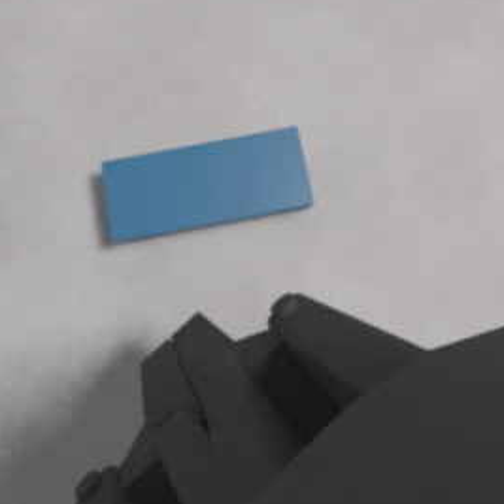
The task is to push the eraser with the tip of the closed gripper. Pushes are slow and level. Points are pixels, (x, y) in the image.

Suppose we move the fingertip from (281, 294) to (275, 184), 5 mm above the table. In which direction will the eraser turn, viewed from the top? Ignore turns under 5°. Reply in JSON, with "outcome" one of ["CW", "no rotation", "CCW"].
{"outcome": "CCW"}
